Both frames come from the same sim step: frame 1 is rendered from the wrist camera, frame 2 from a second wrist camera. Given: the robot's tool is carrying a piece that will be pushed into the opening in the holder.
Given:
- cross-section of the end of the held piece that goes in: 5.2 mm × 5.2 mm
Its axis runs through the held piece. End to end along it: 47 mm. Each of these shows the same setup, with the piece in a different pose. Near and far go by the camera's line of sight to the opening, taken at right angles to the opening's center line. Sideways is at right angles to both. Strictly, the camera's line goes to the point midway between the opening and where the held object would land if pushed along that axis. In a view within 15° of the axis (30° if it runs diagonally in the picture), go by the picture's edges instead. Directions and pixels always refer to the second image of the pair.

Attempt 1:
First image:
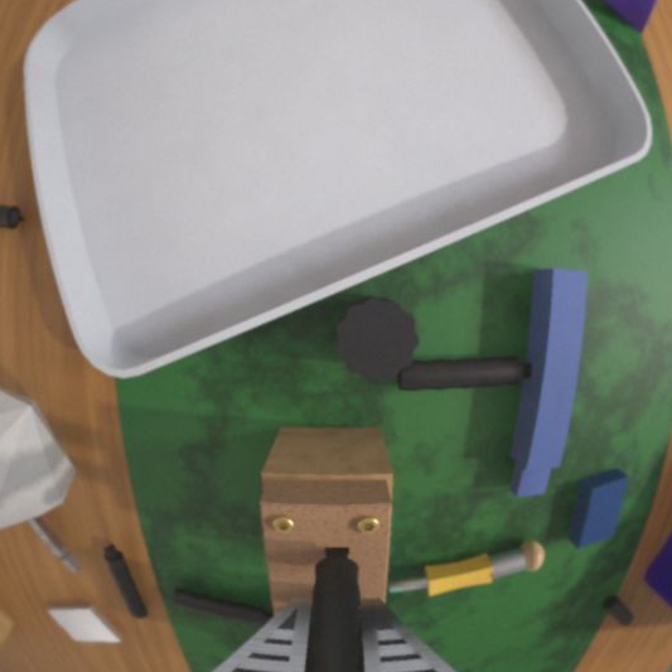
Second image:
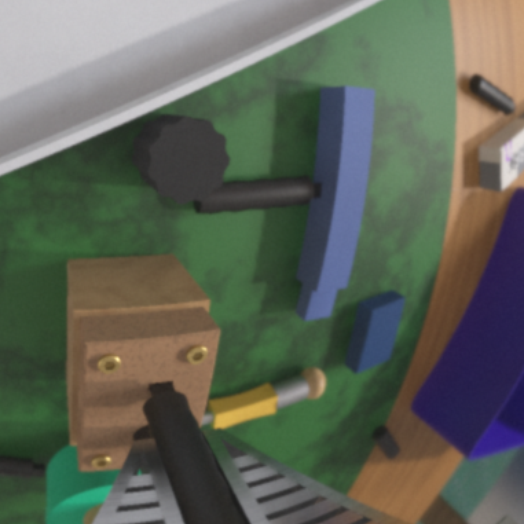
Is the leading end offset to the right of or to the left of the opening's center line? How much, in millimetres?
0 mm

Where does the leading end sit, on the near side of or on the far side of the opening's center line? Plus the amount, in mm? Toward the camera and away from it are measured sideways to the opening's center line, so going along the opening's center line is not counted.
0 mm

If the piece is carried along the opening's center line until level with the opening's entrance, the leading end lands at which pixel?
(159, 391)

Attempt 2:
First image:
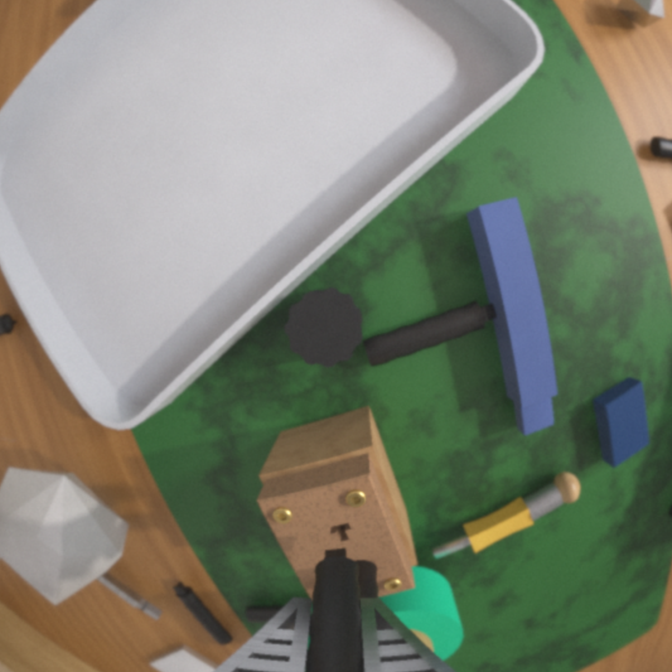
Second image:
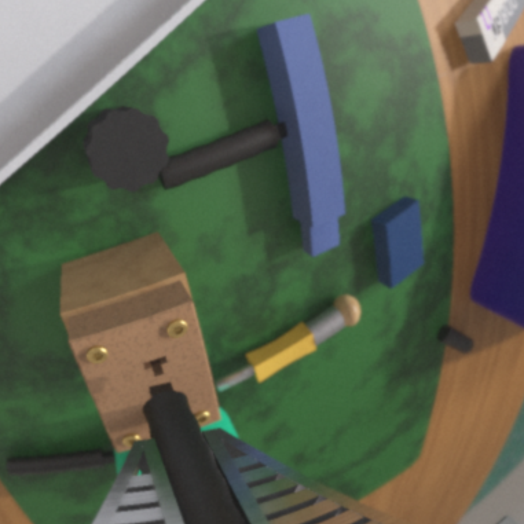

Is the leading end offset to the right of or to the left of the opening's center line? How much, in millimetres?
Left, 1 mm

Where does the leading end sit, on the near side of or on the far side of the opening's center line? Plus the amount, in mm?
Far side, 1 mm

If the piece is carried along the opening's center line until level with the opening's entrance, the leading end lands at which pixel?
(153, 370)

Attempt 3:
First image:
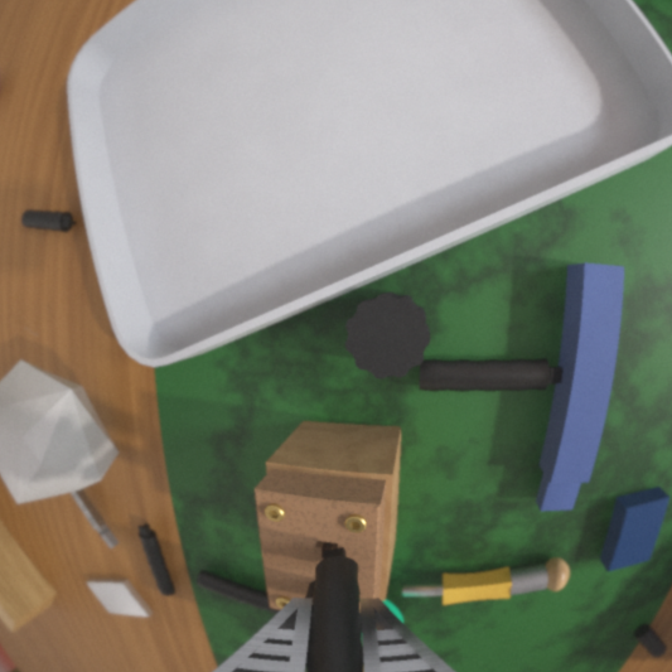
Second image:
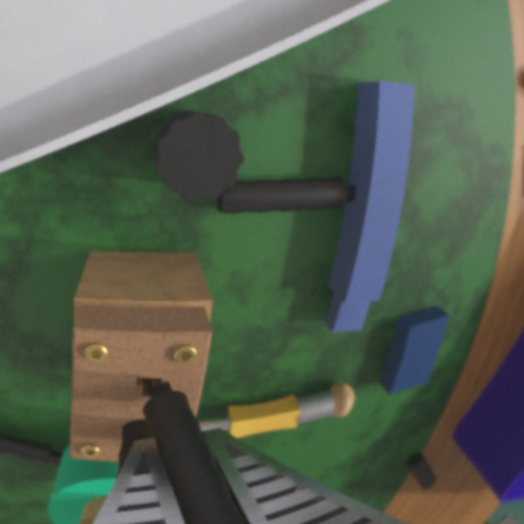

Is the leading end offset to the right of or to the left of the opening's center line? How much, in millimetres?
Right, 3 mm

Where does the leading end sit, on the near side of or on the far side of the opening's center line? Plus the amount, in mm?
Far side, 1 mm

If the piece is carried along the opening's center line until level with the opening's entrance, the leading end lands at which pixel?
(160, 390)
